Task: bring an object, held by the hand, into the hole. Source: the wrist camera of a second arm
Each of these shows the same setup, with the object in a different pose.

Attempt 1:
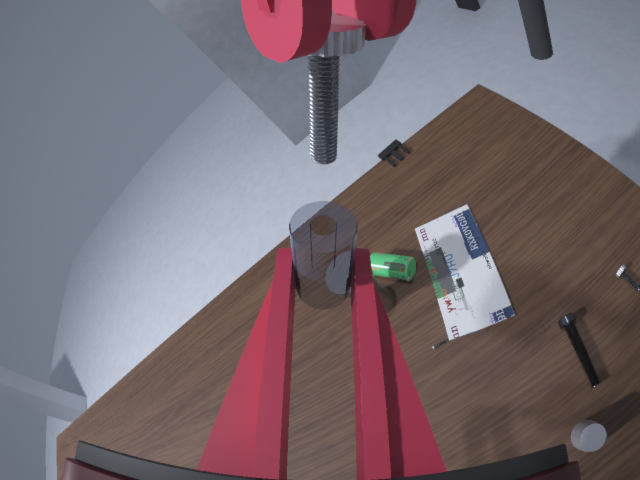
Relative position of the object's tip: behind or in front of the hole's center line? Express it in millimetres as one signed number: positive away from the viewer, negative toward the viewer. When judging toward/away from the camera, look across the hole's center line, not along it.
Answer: 0

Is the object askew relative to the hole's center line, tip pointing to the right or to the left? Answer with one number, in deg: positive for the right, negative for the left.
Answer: 0.0

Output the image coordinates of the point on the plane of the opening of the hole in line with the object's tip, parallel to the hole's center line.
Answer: (323, 224)

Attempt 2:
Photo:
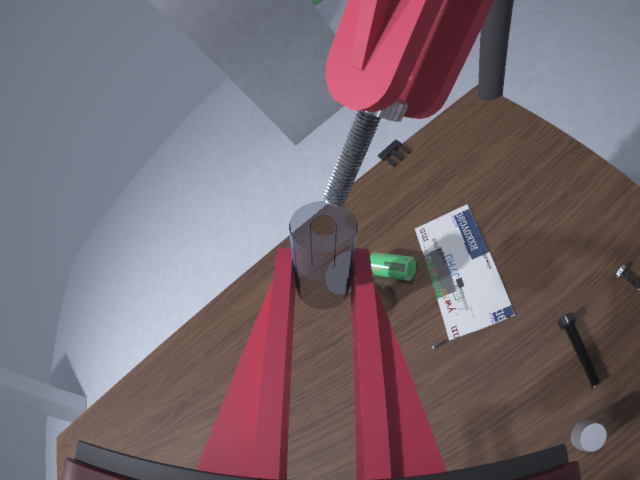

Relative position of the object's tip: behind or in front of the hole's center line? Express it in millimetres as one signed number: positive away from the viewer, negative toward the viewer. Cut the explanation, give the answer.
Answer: 2

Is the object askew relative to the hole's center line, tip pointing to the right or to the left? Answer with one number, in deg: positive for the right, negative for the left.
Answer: -18.4

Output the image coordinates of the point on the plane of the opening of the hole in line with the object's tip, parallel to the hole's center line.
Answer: (332, 219)

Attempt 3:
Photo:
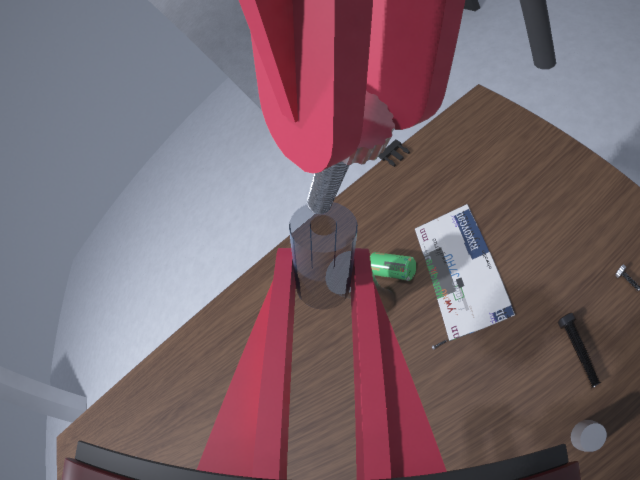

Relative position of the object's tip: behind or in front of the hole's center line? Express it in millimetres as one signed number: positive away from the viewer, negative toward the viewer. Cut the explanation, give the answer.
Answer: -4

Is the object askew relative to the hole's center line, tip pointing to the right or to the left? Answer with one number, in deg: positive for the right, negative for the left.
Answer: -10.5

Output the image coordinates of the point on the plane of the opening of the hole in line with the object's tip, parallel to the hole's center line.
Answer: (319, 237)

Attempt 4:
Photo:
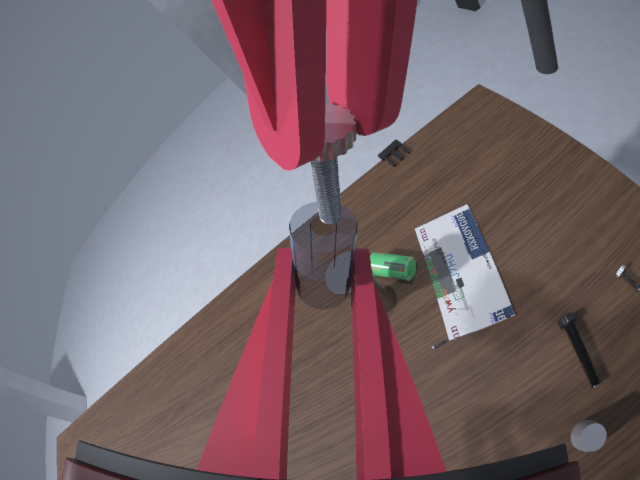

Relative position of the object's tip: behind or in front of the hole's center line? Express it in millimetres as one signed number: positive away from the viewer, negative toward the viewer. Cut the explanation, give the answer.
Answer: 1

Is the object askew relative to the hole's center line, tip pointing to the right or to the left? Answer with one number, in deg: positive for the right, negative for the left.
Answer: 5.1

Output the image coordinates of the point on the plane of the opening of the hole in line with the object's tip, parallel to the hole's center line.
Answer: (330, 223)

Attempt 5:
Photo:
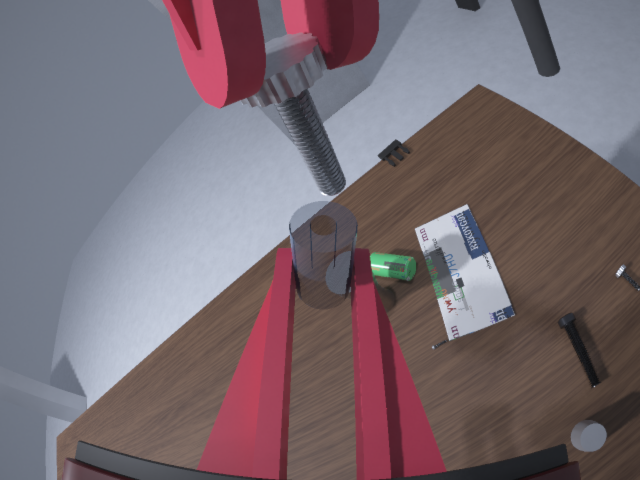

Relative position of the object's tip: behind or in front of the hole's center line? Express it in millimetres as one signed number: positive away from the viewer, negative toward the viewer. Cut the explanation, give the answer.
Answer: -9

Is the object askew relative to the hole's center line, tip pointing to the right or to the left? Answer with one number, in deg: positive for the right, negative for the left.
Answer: 18.1

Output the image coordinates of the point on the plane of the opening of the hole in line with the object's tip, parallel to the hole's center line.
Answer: (330, 252)

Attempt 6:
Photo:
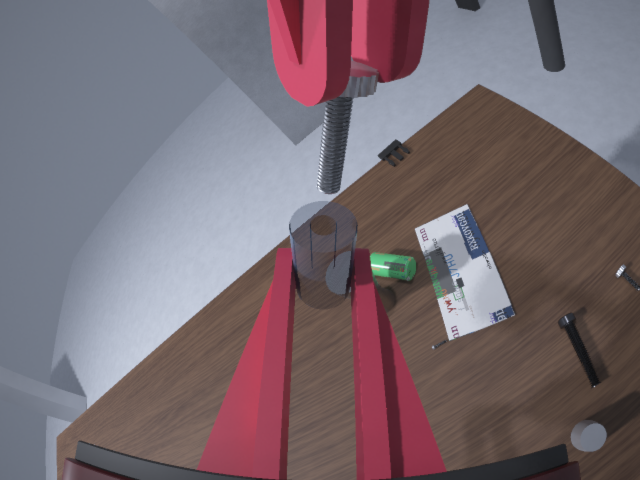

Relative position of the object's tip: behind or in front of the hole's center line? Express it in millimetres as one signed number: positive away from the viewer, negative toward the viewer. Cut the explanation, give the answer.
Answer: 1

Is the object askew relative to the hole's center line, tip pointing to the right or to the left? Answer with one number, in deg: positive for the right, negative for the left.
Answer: -5.1

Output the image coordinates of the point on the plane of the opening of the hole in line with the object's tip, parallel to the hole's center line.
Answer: (327, 221)

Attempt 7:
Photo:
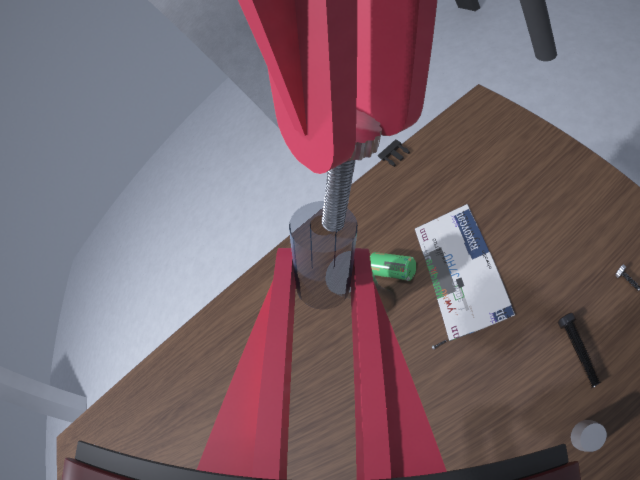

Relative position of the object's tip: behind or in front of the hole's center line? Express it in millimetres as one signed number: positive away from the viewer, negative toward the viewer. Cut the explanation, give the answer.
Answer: -1

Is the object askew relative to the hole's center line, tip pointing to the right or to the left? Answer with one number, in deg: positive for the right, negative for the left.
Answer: -4.1

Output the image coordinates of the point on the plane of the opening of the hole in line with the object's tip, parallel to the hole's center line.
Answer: (333, 228)

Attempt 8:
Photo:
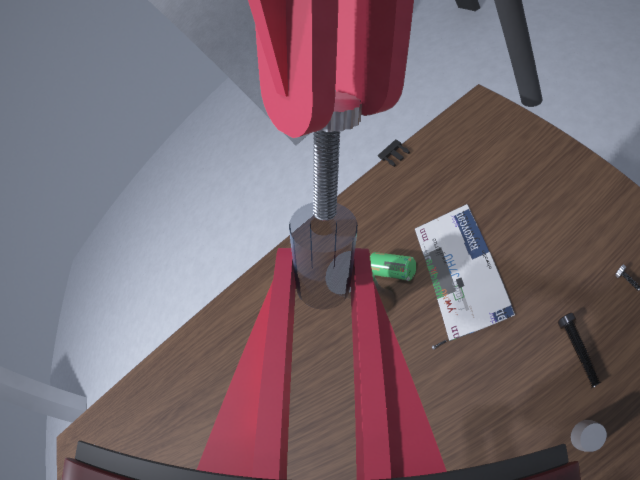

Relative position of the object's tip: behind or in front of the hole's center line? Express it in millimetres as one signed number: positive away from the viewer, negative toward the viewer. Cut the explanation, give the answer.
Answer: -1

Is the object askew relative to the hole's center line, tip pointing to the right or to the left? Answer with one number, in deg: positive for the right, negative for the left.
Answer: -0.7

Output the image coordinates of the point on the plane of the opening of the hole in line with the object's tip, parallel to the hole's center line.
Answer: (324, 226)
